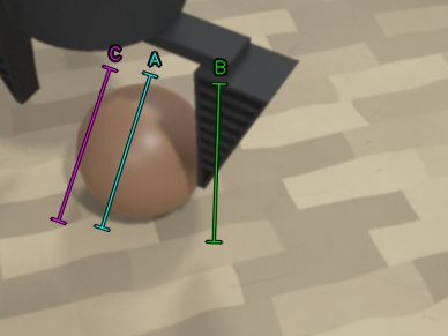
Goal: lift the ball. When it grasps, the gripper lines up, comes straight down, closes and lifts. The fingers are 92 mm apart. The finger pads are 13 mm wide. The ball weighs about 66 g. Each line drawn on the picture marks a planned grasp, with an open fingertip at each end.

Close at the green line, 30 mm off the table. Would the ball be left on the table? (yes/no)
yes
